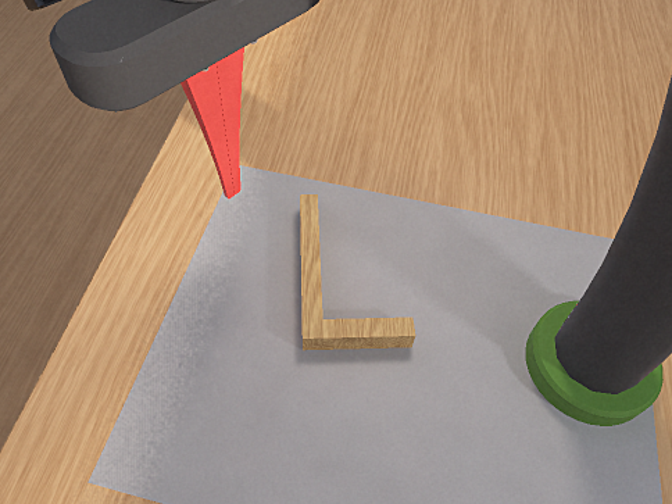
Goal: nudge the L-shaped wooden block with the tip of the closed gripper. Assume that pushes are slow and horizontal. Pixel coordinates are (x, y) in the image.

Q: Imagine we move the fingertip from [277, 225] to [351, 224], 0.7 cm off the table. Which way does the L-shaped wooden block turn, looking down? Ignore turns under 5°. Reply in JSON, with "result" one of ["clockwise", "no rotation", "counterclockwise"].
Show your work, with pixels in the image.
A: In the image, it goes mostly right.
The center of mass is at [328, 287].
The push's line passes above the center of mass.
Pushing right, above the center of mass, turns it clockwise.
Answer: {"result": "clockwise"}
